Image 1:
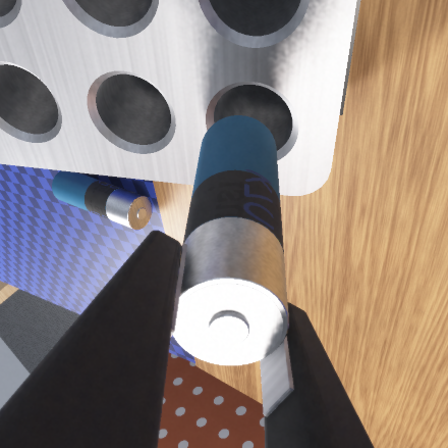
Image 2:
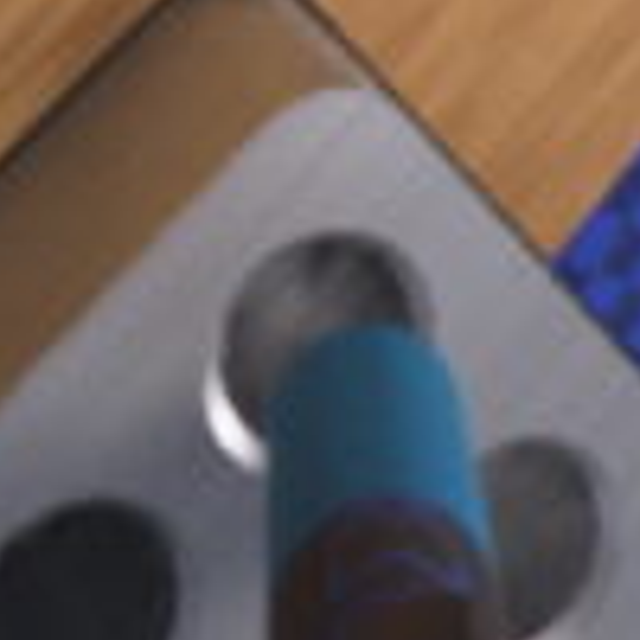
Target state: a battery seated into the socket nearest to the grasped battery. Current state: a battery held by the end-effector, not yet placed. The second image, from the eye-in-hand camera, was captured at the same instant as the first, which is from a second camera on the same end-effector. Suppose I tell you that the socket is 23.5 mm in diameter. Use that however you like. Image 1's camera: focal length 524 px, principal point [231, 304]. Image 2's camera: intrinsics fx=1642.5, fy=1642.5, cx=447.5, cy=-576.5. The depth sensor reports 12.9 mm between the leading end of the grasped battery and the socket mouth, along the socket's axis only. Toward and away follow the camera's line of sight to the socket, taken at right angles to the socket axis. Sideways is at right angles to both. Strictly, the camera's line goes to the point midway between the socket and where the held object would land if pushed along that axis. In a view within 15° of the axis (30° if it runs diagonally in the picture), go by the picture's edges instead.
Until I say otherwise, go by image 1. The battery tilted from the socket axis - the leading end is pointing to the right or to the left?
left

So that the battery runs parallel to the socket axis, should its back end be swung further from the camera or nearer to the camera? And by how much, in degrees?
14 deg further

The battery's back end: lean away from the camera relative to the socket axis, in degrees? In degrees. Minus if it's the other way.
-14
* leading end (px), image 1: [238, 152]
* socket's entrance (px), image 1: [251, 126]
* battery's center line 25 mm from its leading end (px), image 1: [236, 197]
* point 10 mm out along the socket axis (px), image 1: [245, 147]
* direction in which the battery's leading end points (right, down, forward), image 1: [0.03, -0.65, 0.76]
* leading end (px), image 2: [365, 421]
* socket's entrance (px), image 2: [323, 354]
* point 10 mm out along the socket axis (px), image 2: [349, 398]
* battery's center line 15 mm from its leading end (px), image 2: [373, 507]
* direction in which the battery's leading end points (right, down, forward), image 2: [-0.10, 0.04, 0.99]
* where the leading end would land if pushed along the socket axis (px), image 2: [330, 363]
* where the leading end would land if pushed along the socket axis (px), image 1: [246, 125]
